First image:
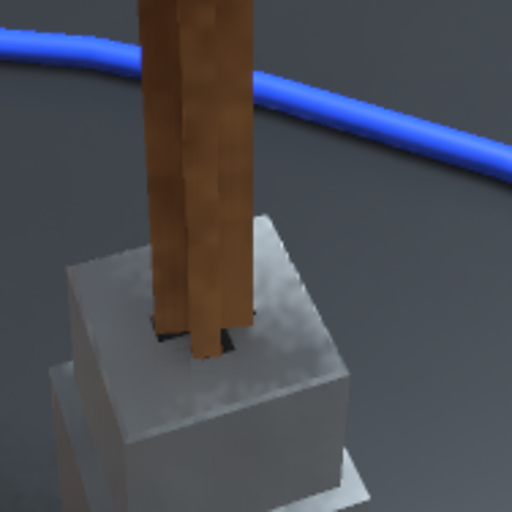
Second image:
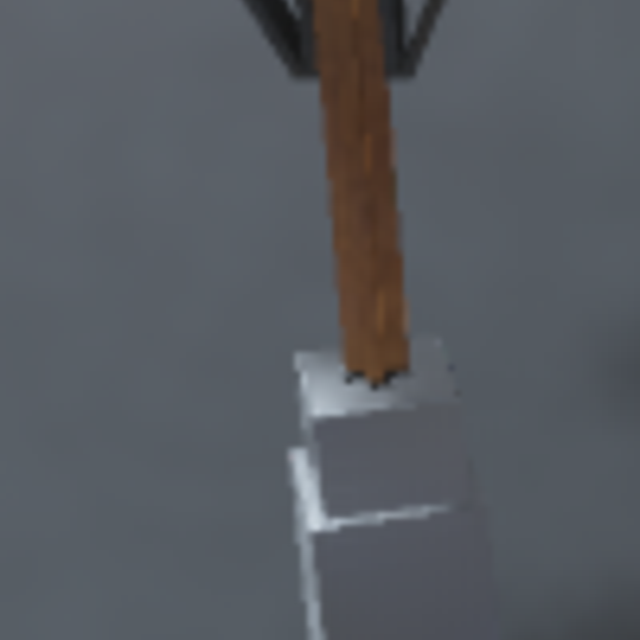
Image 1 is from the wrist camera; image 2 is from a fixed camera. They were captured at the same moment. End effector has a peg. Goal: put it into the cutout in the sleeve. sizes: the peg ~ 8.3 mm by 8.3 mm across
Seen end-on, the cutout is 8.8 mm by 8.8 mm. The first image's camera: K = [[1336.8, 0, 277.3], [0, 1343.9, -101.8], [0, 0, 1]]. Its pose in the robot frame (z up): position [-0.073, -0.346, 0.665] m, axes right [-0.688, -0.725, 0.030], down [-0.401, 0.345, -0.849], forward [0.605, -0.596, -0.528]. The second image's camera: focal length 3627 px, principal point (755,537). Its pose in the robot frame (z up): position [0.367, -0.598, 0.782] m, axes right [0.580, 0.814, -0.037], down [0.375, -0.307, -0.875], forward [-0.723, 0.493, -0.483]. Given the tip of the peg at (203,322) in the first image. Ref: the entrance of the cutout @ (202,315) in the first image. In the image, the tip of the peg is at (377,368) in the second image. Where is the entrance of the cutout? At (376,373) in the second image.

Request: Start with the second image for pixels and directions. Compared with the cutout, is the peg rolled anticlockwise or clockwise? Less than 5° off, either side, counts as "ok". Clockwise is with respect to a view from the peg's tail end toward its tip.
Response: clockwise
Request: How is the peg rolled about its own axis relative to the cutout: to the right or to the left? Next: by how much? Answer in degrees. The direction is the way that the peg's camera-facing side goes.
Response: left, 15°
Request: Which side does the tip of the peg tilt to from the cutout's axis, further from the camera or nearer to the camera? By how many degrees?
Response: further, 2°
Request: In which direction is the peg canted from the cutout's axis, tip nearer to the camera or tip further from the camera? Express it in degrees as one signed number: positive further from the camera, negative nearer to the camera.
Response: 2
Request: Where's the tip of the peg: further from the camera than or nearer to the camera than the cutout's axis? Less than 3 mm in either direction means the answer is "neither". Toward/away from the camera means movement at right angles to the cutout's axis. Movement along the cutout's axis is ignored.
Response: neither
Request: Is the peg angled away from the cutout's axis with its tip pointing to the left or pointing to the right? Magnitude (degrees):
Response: left, 1°
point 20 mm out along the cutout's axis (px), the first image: (202,139)
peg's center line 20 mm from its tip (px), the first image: (198,142)
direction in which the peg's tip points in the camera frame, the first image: [-0.01, 0.86, 0.51]
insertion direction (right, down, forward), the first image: [-0.03, 0.85, 0.53]
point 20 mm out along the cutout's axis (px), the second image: (363,233)
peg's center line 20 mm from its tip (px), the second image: (366,230)
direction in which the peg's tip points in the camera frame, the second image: [0.02, 0.86, 0.51]
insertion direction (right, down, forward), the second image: [0.04, 0.87, 0.48]
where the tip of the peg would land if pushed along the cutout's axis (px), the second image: (377,370)
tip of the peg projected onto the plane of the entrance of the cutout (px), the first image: (203,325)
